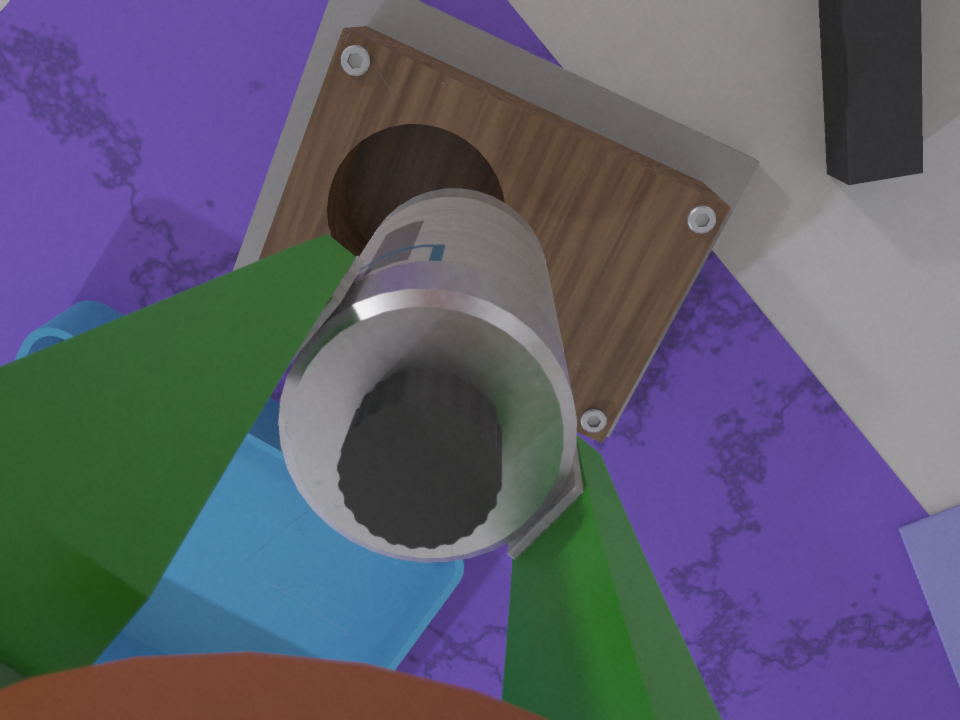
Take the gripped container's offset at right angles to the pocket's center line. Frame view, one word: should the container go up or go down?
up

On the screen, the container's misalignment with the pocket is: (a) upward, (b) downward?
(b) downward

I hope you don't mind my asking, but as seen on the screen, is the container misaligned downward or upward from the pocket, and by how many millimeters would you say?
Downward, 10.6 mm

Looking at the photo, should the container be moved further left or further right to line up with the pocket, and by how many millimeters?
Further left, 11.0 mm
